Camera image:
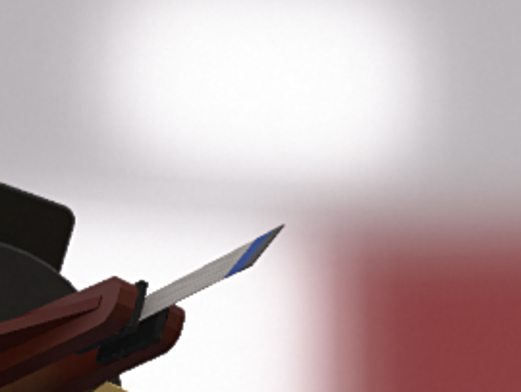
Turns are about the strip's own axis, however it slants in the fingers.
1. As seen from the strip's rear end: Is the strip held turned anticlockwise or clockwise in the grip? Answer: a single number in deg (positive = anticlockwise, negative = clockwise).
24
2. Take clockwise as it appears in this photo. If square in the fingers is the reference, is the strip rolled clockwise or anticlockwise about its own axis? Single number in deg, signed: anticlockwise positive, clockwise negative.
-24
